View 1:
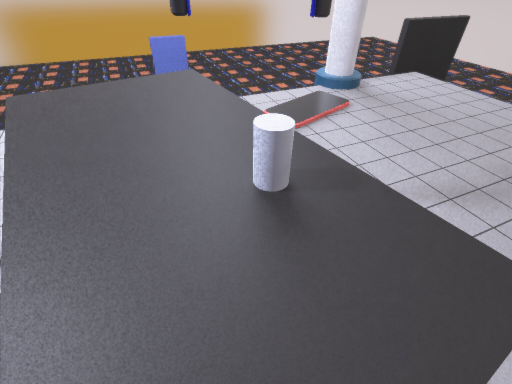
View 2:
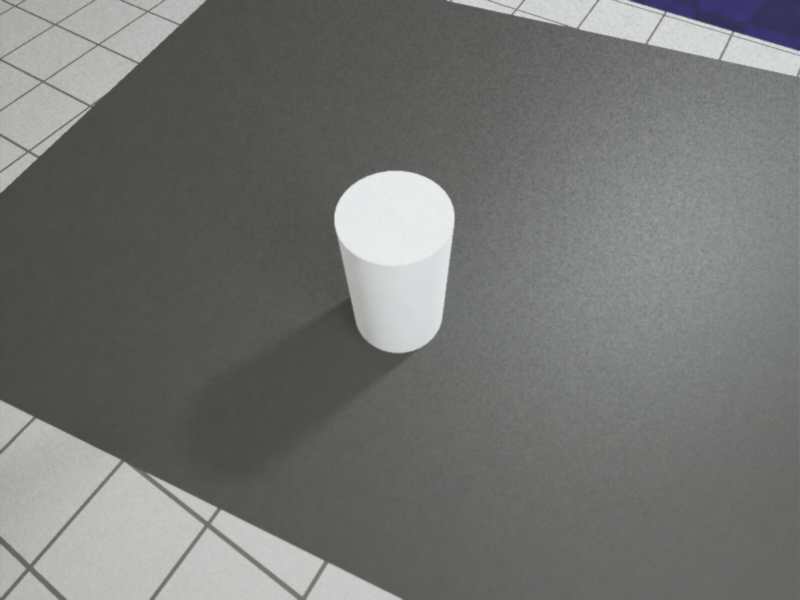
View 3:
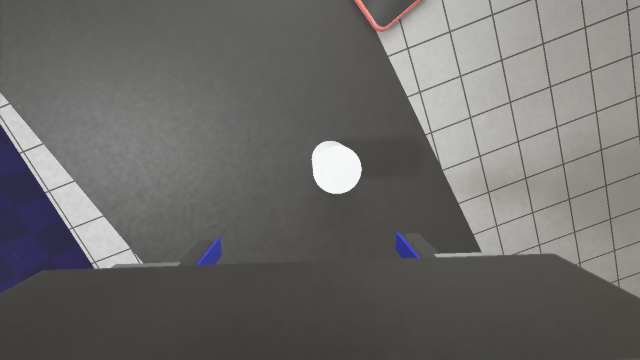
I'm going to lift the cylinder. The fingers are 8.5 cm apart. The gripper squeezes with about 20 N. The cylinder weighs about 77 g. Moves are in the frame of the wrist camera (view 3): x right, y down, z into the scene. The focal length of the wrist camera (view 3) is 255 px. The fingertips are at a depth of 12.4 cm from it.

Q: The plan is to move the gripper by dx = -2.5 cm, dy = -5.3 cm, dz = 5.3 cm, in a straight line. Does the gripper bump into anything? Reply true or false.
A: false

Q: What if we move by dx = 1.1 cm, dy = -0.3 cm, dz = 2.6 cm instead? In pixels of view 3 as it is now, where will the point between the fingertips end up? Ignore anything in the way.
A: (329, 227)

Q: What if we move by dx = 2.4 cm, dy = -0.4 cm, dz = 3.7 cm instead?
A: (349, 222)

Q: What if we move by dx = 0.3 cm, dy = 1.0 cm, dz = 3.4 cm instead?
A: (317, 246)

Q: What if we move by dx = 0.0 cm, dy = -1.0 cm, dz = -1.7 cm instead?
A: (308, 230)

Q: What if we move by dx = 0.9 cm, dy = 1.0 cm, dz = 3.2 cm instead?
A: (326, 247)

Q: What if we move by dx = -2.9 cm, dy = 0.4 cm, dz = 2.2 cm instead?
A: (260, 240)

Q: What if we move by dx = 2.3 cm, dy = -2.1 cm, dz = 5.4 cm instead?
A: (346, 193)
